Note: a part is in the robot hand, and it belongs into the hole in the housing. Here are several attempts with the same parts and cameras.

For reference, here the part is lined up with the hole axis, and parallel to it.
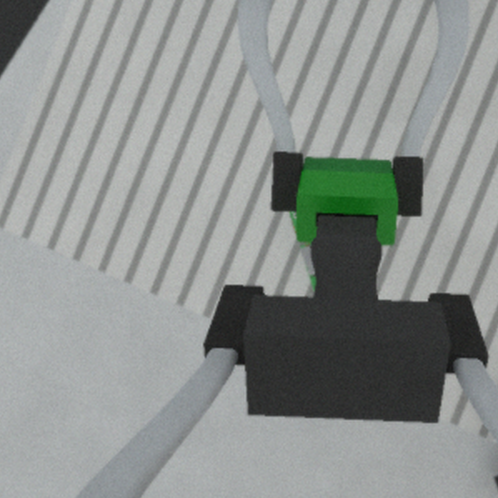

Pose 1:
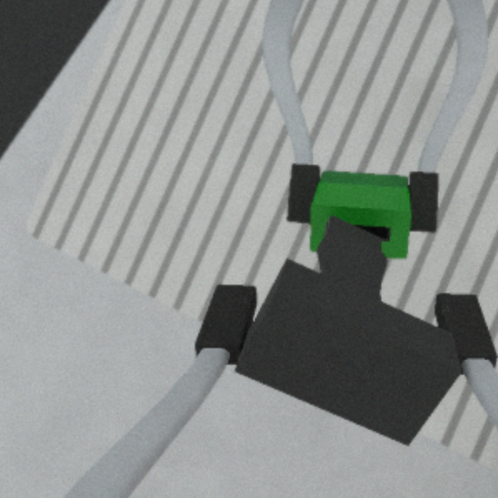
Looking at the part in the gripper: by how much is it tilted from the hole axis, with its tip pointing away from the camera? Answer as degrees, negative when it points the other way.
2

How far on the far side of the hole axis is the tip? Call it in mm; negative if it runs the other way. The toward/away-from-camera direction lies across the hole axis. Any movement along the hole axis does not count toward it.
-1

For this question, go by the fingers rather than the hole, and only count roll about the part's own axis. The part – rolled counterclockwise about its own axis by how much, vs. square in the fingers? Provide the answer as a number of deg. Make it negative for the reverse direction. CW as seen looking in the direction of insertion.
-24

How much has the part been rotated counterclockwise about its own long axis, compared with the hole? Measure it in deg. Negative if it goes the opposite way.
-24

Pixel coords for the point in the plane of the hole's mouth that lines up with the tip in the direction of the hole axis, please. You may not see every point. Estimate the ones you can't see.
(353, 229)

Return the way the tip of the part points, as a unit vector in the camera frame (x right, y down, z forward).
[0.05, -0.33, 0.94]

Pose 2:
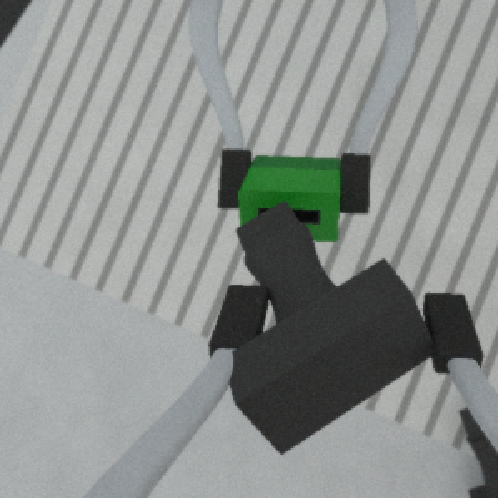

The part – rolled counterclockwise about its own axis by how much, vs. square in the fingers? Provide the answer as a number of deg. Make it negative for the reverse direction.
24

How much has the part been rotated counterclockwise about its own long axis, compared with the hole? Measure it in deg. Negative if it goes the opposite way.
25

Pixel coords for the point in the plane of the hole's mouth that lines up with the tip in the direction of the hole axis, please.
(264, 212)

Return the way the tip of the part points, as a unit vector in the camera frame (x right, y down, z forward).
[-0.38, -0.43, 0.82]

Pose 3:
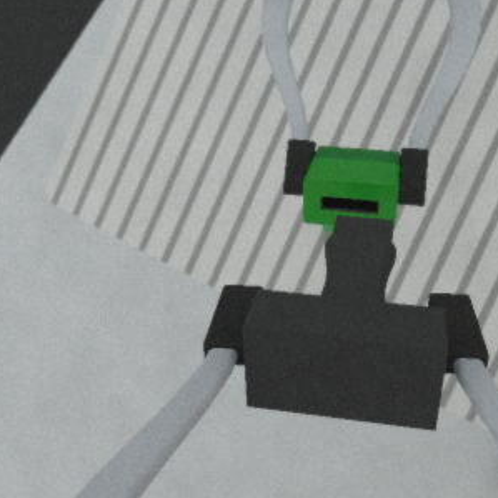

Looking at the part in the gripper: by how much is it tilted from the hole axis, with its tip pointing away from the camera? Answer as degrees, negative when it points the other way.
0

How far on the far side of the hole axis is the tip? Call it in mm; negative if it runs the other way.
-2

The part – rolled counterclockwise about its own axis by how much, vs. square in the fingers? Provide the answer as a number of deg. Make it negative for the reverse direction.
0

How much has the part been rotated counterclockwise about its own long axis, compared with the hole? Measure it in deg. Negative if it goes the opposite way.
0

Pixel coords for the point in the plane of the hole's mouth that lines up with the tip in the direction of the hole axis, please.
(367, 204)

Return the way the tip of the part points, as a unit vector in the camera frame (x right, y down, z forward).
[0.12, -0.40, 0.91]

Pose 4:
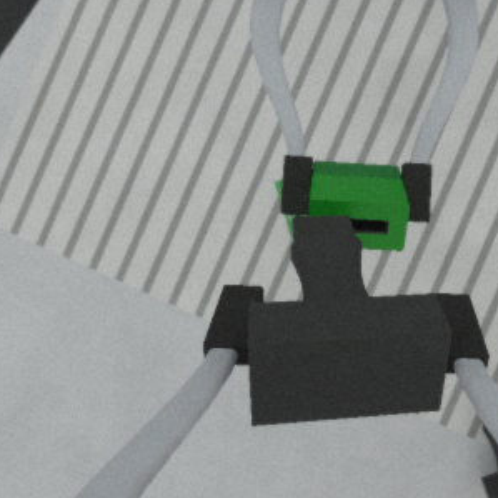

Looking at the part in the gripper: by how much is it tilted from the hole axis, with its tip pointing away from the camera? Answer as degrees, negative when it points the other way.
0

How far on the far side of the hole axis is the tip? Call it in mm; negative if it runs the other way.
-3

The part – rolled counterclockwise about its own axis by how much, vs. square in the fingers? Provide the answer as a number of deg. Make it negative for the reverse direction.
0

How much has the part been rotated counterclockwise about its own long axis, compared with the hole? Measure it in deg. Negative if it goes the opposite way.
2

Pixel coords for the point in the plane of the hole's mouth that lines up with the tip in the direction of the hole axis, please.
(320, 218)

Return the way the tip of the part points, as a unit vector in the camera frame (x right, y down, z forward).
[-0.12, -0.41, 0.90]

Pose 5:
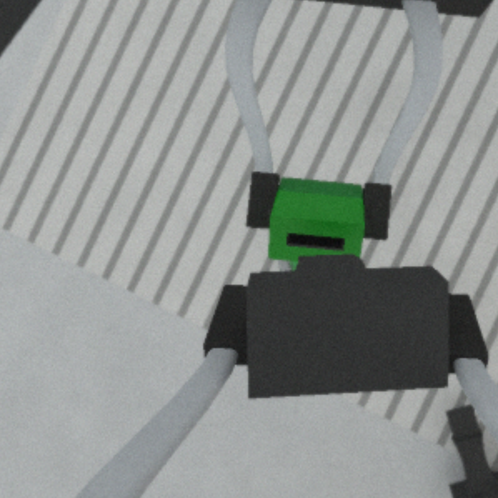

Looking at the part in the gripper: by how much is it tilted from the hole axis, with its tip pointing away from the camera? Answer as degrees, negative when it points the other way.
21

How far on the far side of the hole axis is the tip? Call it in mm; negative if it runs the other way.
0

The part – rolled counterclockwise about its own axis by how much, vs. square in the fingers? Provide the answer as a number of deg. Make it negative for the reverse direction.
3

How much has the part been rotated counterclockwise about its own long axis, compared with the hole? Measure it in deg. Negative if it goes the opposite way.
5

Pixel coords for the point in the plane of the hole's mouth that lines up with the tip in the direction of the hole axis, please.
(327, 243)

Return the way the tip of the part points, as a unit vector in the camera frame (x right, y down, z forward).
[-0.09, -0.07, 0.99]

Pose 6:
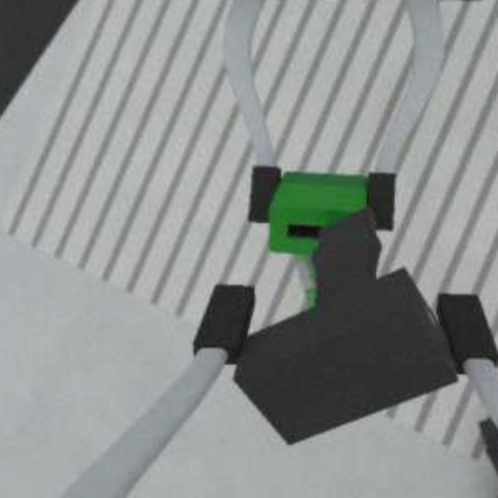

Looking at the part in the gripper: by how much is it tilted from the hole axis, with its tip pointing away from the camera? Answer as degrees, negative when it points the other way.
-2

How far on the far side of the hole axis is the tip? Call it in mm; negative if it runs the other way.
-9

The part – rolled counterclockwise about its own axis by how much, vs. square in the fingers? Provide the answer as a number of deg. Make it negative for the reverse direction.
31

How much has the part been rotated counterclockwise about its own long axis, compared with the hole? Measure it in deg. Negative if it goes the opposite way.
31

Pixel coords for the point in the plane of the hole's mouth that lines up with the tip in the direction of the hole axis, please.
(347, 215)

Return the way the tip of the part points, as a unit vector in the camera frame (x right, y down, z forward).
[0.02, -0.41, 0.91]

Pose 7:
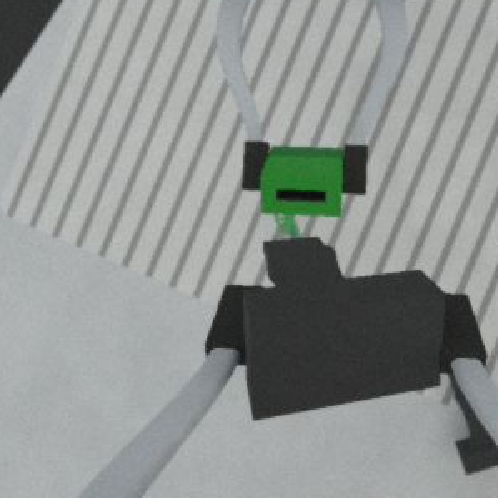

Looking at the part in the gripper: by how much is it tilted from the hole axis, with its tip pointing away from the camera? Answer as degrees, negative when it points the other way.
14

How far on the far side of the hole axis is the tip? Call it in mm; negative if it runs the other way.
-3

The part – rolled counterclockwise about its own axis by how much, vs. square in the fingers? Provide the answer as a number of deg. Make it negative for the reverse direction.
2

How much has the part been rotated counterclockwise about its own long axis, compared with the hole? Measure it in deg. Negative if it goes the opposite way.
0

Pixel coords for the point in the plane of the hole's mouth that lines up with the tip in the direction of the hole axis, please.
(301, 189)

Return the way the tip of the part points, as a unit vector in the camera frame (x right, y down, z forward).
[-0.28, -0.21, 0.94]
